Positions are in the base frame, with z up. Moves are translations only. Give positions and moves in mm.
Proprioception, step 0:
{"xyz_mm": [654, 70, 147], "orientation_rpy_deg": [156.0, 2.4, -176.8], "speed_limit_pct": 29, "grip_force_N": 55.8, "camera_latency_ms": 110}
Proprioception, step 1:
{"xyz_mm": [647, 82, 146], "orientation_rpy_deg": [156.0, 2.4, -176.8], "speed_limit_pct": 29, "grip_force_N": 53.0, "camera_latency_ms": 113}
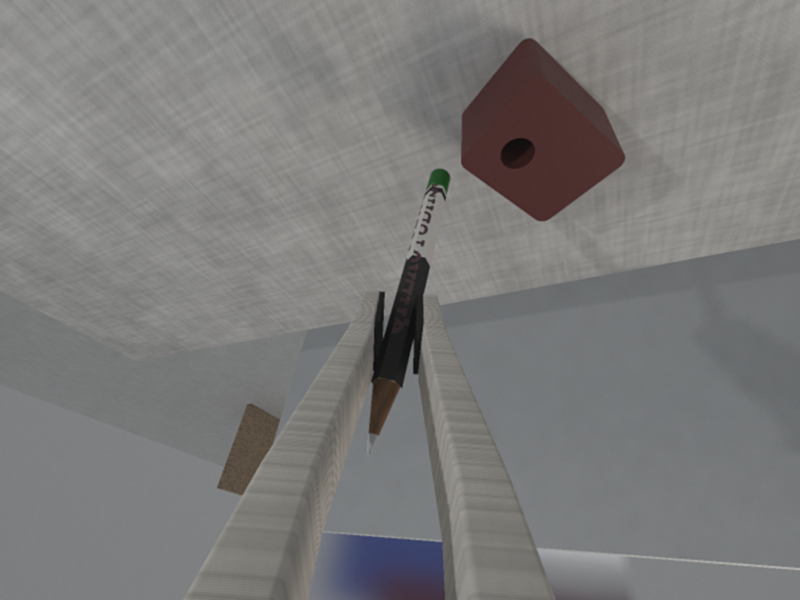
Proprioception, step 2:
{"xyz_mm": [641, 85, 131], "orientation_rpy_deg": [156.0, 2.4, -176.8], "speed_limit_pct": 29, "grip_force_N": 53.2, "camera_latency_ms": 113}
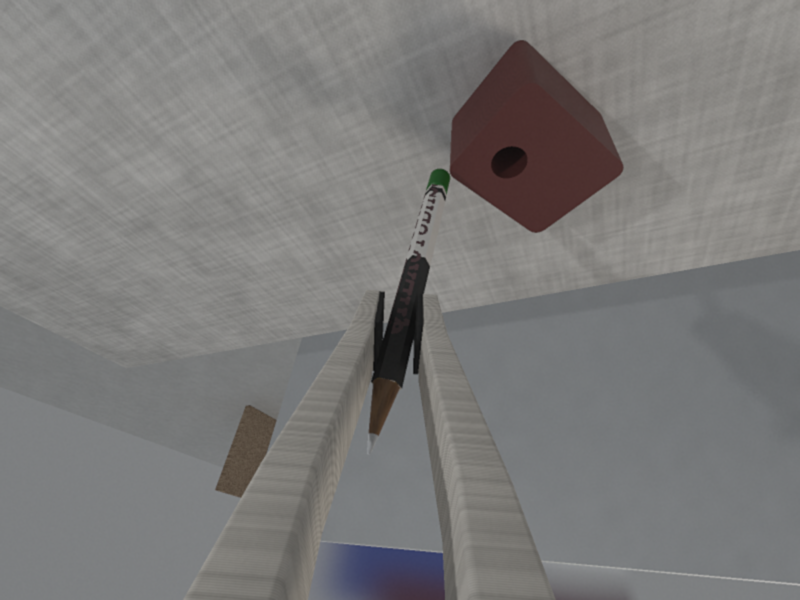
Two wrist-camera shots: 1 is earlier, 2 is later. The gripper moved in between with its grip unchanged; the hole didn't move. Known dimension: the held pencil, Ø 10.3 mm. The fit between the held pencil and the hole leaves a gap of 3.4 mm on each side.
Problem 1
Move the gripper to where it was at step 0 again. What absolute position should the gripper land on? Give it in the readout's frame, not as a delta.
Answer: [654, 70, 147]
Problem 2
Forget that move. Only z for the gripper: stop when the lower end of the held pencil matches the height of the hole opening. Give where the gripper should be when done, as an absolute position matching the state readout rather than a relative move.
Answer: [641, 85, 127]
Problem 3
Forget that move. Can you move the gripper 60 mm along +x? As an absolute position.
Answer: [701, 85, 131]
